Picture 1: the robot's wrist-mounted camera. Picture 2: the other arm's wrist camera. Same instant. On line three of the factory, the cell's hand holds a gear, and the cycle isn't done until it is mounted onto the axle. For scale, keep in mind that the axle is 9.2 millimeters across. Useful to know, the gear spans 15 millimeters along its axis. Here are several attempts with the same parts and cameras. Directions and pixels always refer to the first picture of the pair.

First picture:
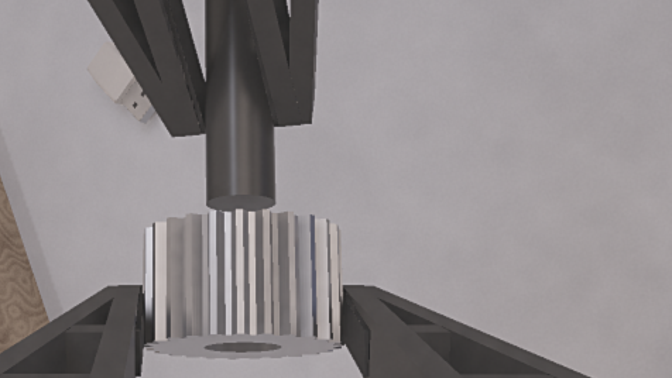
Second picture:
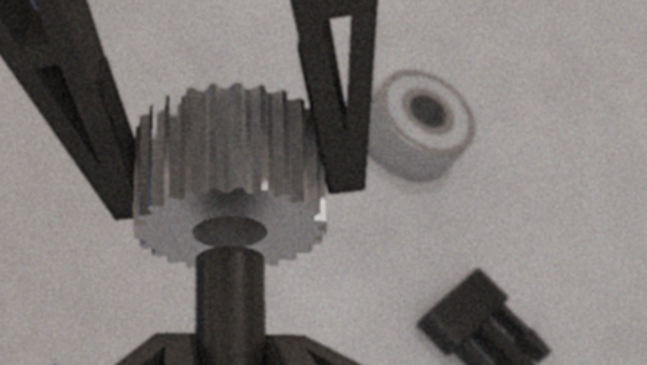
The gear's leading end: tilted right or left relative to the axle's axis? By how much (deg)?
0°
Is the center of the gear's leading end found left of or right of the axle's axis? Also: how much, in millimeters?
0 mm
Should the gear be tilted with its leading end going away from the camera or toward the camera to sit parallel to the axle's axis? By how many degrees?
0°
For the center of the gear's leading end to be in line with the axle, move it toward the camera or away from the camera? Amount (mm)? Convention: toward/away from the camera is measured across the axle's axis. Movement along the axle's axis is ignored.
0 mm
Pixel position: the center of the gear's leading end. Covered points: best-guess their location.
[241, 233]
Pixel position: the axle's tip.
[240, 203]
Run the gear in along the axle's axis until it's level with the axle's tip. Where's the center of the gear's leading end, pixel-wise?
[240, 203]

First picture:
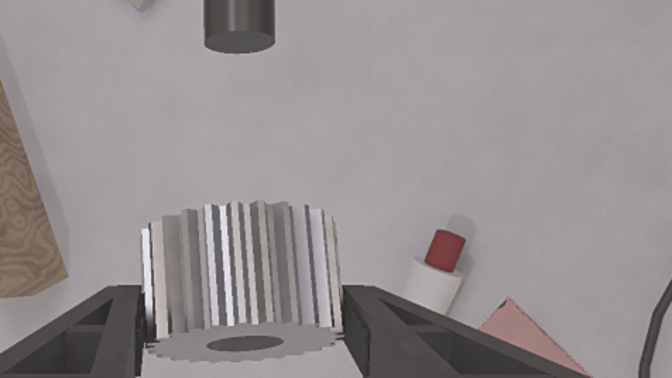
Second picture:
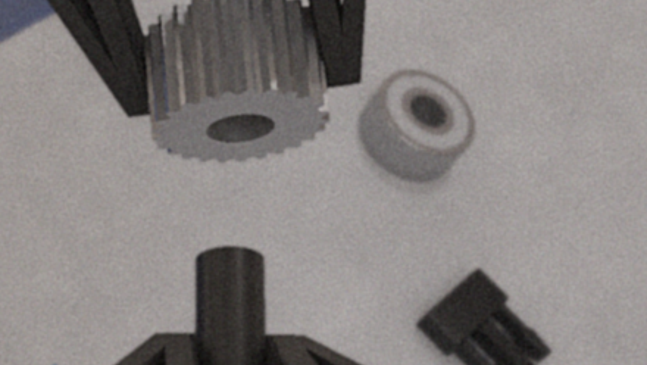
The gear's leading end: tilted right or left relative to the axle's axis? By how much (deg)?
4° left
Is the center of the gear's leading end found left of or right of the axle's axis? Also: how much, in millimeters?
1 mm left
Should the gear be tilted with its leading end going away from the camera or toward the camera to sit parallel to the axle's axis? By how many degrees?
8° toward
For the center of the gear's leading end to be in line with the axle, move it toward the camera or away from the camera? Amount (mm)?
7 mm toward
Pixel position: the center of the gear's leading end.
[236, 232]
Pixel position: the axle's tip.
[239, 42]
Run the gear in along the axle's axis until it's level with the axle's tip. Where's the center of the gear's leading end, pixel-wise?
[235, 58]

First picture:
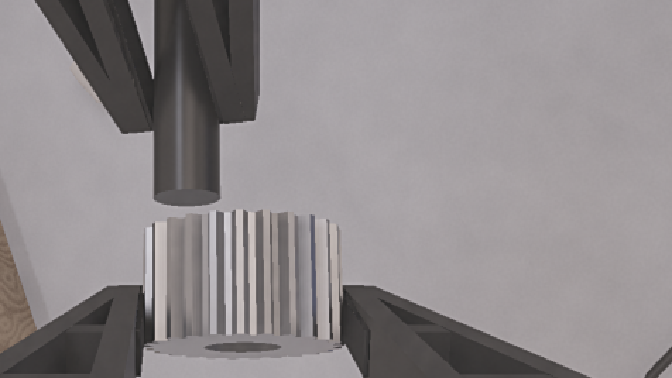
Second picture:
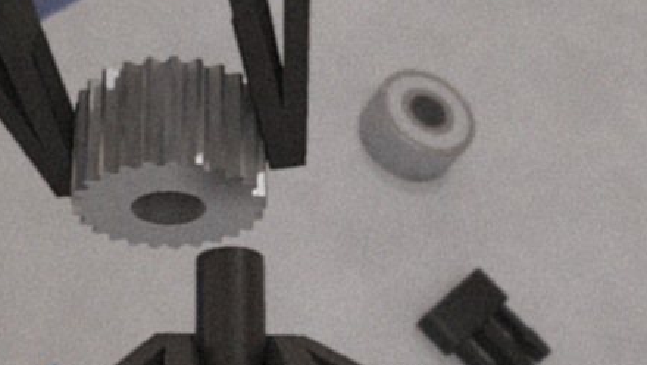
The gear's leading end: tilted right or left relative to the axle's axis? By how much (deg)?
0°
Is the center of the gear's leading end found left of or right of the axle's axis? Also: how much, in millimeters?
7 mm right
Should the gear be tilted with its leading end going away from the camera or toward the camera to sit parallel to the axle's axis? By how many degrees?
0°
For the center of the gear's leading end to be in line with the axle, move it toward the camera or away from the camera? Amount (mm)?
5 mm away
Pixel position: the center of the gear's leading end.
[241, 233]
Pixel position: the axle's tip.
[186, 198]
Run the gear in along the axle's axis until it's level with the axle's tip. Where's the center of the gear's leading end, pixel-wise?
[240, 188]

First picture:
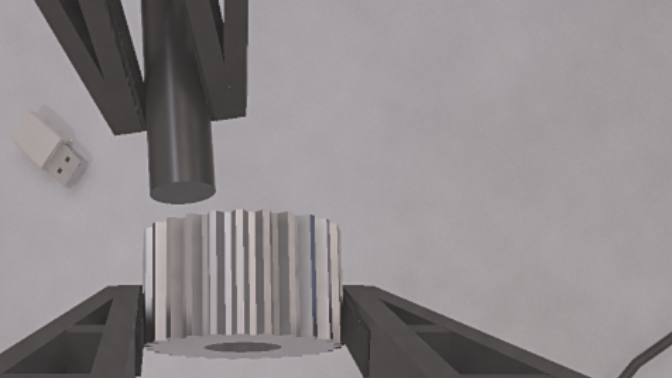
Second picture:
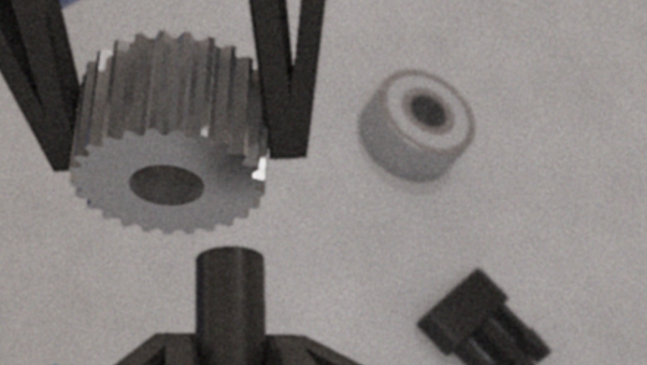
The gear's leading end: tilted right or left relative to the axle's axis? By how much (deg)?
3° right
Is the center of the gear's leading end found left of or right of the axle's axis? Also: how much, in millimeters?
7 mm right
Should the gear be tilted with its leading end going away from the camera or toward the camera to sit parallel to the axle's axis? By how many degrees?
5° away
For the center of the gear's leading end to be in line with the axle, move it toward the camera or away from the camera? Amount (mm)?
6 mm away
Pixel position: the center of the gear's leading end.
[241, 233]
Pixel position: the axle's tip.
[182, 193]
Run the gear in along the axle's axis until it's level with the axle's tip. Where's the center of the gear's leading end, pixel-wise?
[236, 173]

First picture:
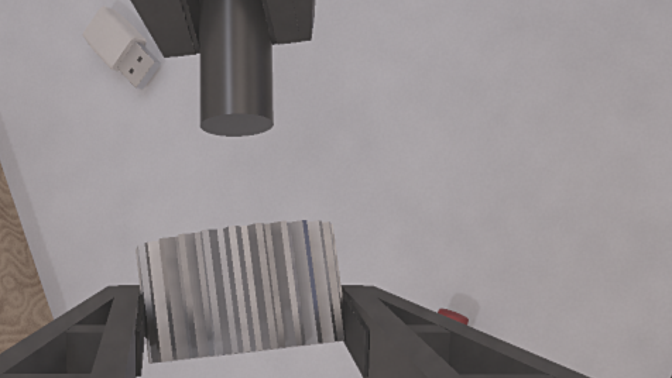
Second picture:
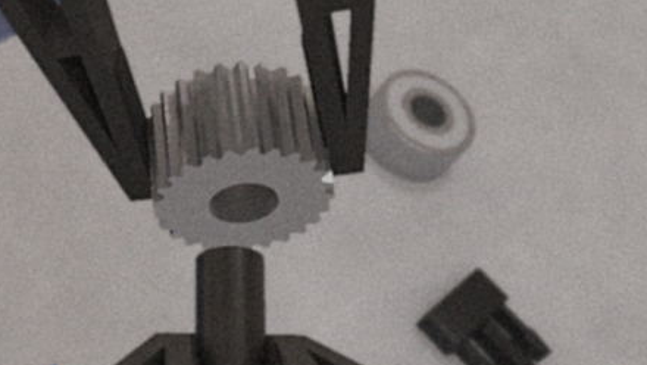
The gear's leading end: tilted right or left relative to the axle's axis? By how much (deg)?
6° left
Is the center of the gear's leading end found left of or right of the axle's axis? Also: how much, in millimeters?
1 mm left
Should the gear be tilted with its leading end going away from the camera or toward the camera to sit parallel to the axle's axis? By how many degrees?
6° away
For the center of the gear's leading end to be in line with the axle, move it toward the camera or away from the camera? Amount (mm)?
8 mm toward
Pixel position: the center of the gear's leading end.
[233, 237]
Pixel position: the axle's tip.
[236, 125]
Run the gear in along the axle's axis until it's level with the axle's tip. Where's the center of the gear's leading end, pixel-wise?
[232, 145]

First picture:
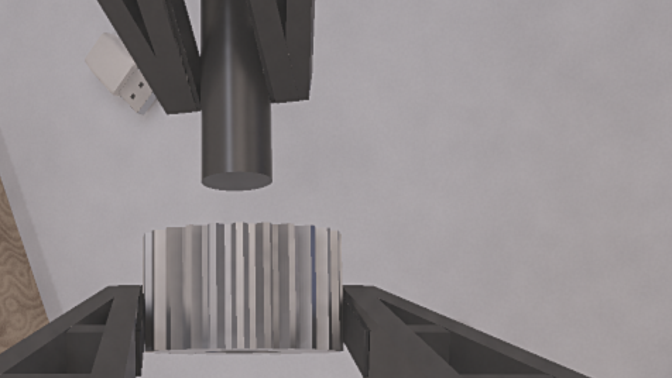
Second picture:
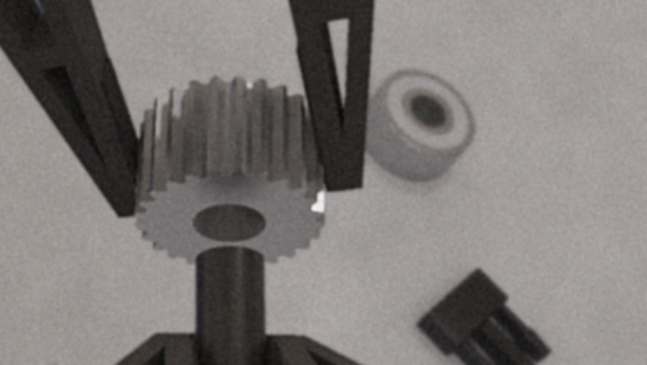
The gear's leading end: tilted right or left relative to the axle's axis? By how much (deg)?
0°
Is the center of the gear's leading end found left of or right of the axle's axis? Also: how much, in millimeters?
0 mm
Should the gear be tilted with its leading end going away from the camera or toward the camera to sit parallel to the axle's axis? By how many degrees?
5° away
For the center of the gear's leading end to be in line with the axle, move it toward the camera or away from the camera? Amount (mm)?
3 mm toward
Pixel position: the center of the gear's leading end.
[241, 236]
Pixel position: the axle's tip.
[236, 181]
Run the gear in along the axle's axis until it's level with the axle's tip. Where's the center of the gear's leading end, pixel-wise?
[240, 187]
